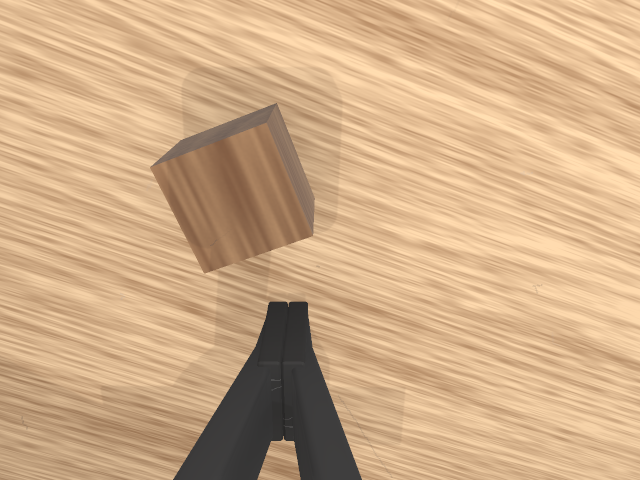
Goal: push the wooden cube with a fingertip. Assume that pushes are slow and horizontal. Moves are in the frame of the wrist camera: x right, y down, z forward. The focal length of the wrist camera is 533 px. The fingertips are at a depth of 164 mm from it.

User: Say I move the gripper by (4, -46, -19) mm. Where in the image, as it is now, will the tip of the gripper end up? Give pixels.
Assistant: (301, 180)

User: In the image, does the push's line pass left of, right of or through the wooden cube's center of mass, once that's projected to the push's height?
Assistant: Right of it

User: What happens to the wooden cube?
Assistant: It slides, and turns counterclockwise by about 45° (seen from above).
